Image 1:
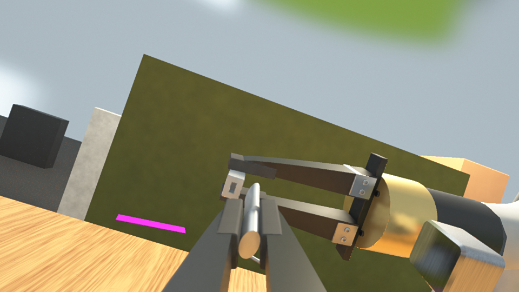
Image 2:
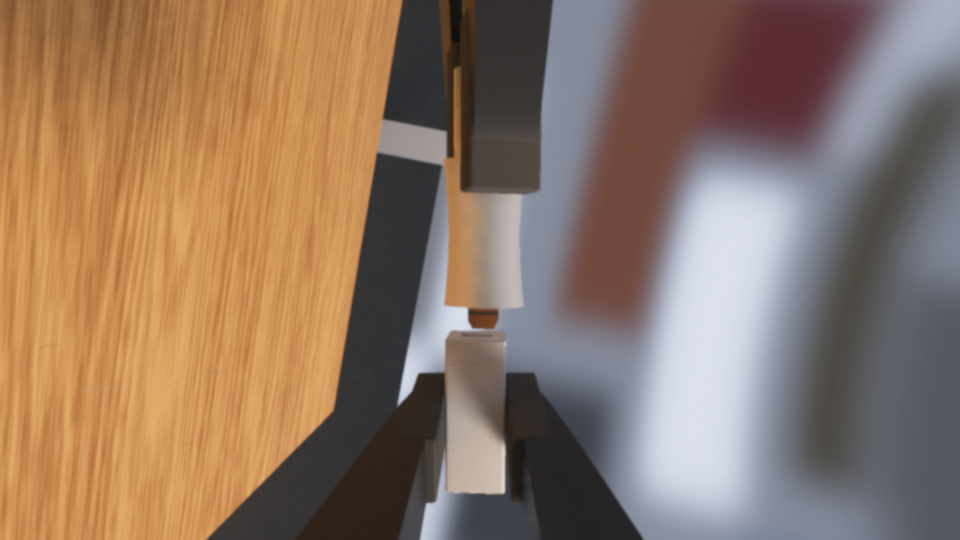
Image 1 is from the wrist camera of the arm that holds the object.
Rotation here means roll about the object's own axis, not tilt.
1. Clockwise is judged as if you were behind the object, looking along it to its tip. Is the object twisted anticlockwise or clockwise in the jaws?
Clockwise
